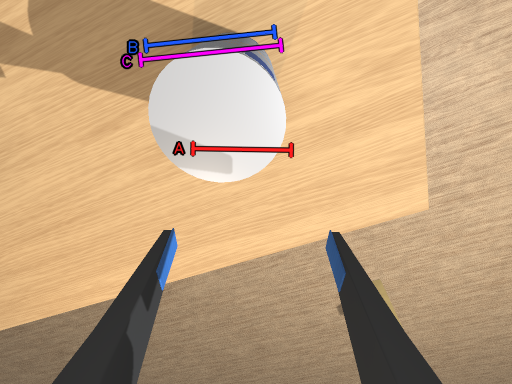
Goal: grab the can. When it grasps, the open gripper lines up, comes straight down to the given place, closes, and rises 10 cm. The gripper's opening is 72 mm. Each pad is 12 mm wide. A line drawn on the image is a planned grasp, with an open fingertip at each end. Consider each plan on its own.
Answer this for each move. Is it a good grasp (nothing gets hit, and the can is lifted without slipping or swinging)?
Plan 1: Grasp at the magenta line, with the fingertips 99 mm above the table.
No.
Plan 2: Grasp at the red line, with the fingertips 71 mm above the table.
No.
